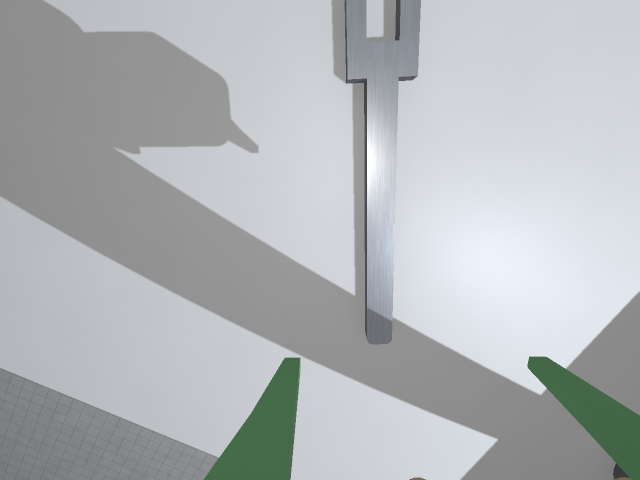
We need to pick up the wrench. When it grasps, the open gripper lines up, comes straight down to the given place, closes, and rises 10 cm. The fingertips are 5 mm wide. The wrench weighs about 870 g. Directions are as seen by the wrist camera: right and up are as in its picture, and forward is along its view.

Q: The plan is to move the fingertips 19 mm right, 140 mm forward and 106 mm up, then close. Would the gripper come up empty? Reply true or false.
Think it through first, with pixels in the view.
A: Open fingertips: (335, 165) and (432, 164)
Their height above the table: 8 mm
Way in: clear.
The fingers overlap it by 6 mm from their tips.
Width at the pads: 23 mm
Once gripped, the pads press on it head-on.
Weight: about 870 g
Center of mass: (379, 178), 11 mm horizontally from the middle of where it's gripped
The pads can hold that.
Answer: false

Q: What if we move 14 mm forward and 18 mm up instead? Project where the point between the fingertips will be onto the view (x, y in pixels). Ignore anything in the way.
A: (402, 302)

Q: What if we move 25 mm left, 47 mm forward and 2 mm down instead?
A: (336, 328)

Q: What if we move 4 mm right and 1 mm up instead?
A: (425, 359)

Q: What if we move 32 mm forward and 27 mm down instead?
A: (392, 391)
